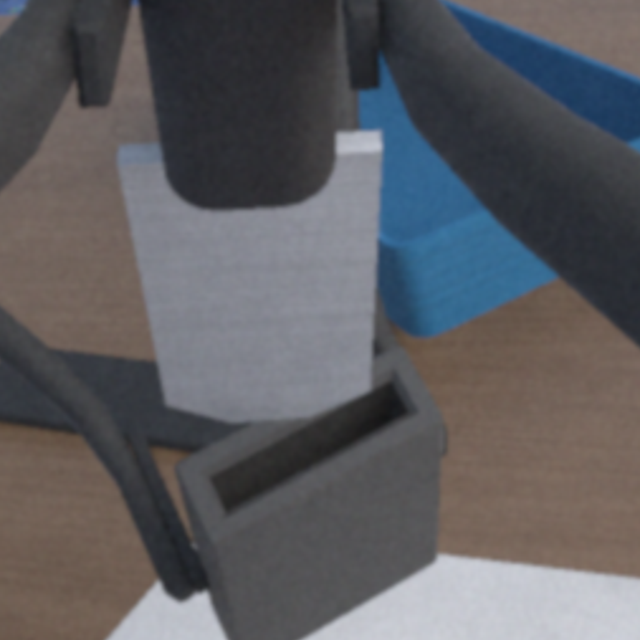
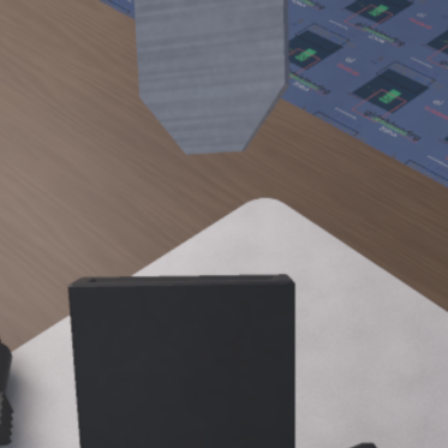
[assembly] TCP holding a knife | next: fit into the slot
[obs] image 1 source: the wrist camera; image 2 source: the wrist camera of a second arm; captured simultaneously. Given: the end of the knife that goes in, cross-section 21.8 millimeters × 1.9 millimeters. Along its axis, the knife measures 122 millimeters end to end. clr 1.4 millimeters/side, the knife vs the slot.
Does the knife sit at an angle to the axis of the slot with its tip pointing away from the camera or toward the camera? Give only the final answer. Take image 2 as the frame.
toward
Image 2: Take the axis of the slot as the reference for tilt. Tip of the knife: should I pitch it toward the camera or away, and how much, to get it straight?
Away, 3°
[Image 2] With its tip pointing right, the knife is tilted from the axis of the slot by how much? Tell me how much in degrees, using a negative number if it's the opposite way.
1
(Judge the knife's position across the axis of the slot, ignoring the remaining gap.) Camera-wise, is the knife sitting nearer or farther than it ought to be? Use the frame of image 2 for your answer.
farther
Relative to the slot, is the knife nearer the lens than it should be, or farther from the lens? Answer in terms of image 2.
Farther
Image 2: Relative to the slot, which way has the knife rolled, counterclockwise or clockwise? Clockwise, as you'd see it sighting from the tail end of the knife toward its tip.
clockwise
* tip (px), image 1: (270, 415)
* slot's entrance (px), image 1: (310, 441)
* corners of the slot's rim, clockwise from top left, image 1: (208, 474), (391, 376), (409, 409), (224, 510)
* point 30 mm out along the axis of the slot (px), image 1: (299, 335)
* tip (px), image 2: (214, 152)
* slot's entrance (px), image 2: (183, 278)
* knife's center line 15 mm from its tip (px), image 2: (210, 36)
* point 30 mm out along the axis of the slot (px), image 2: (175, 50)
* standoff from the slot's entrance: 17.1 mm
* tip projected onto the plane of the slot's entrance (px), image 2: (218, 277)
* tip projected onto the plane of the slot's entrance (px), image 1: (278, 472)
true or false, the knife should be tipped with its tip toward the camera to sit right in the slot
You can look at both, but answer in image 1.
true
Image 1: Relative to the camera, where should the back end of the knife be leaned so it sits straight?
Away from the camera
